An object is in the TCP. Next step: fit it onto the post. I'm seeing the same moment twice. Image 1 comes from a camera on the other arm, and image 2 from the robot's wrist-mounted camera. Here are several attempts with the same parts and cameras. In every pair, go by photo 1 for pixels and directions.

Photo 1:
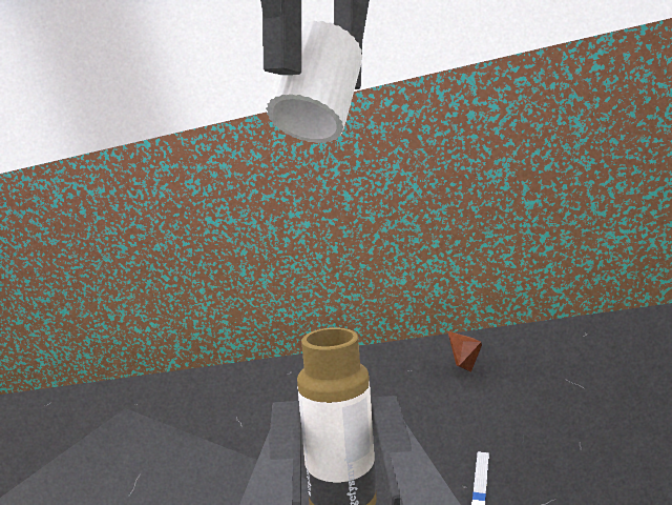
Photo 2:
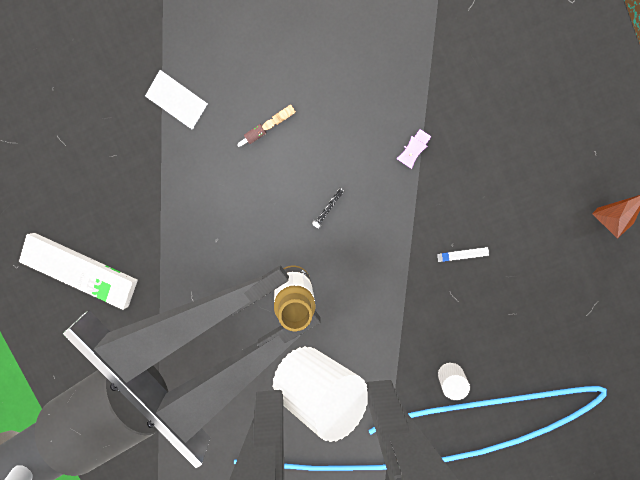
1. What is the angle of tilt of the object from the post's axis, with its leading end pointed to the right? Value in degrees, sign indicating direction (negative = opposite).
-19
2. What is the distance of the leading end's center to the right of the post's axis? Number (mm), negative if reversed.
-2.2
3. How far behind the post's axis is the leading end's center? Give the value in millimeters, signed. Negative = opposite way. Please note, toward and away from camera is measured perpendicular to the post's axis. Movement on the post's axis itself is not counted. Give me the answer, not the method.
1.2

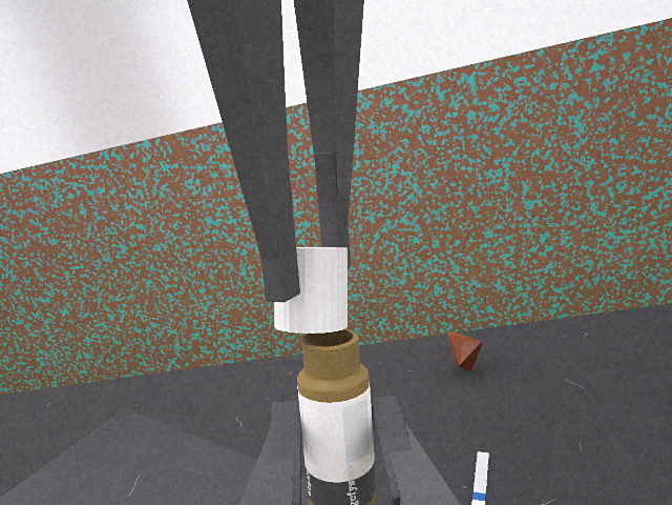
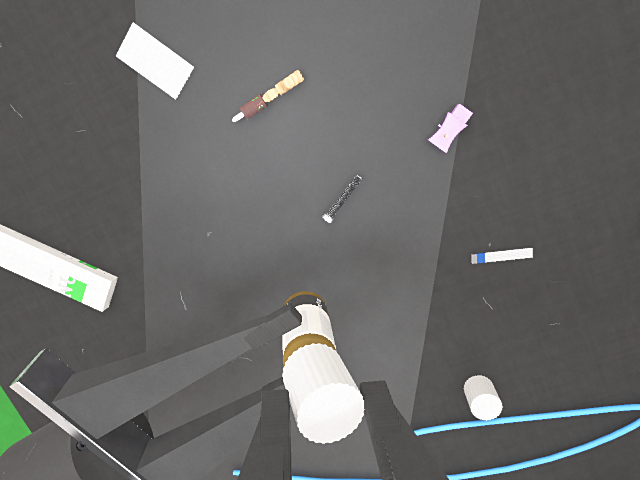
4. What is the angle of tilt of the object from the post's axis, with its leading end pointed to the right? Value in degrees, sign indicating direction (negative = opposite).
-5
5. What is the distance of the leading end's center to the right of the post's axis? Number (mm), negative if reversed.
-5.7
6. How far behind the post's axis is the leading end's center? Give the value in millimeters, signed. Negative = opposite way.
3.5

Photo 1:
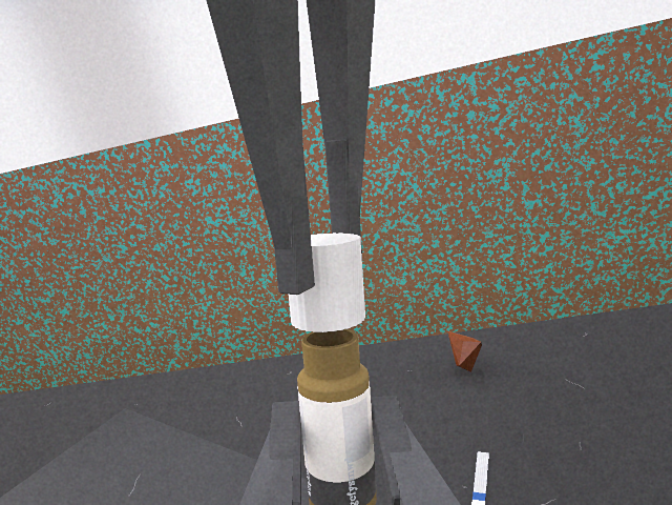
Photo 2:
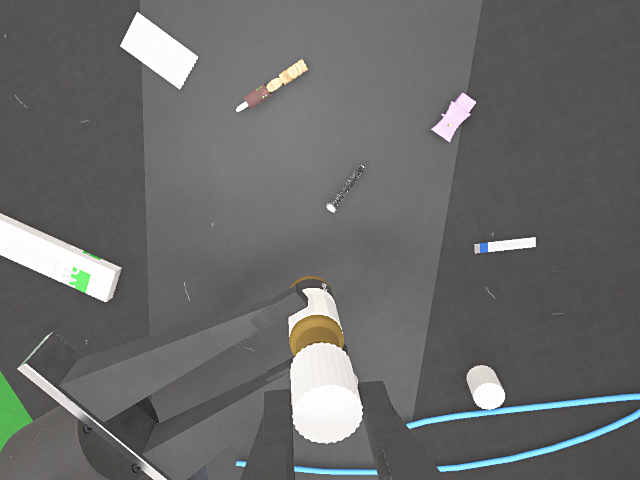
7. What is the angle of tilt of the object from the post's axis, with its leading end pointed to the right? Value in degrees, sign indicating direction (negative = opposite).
0
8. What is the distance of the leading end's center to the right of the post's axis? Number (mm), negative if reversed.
0.0
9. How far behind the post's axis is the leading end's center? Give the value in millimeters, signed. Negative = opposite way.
0.0

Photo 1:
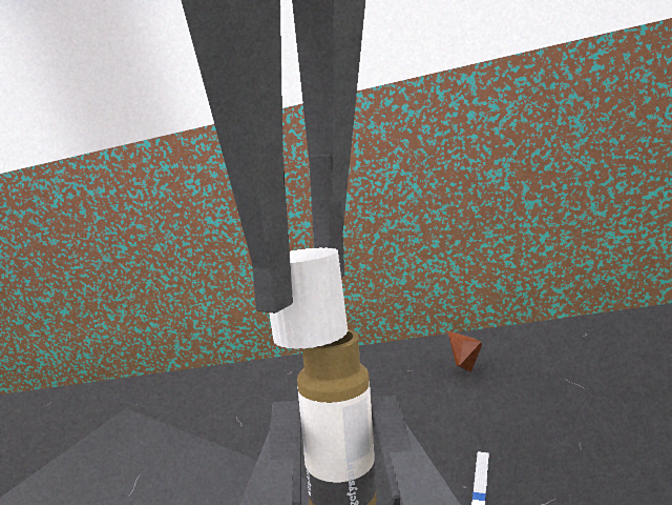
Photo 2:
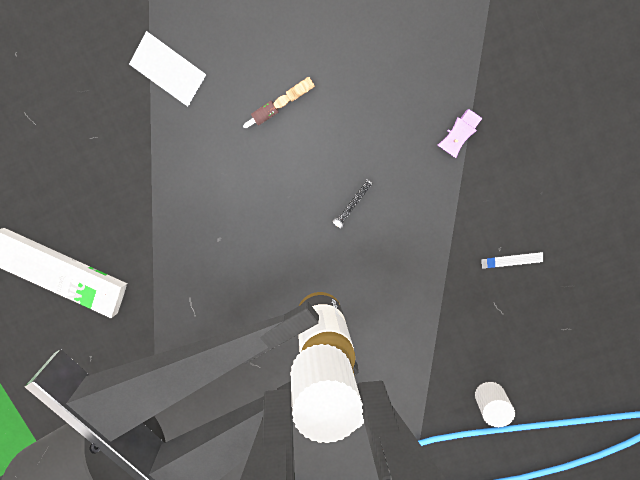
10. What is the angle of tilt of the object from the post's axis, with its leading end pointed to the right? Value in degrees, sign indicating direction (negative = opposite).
3
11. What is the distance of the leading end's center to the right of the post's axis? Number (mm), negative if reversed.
-6.0
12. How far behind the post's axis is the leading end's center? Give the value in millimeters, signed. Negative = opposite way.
-1.2
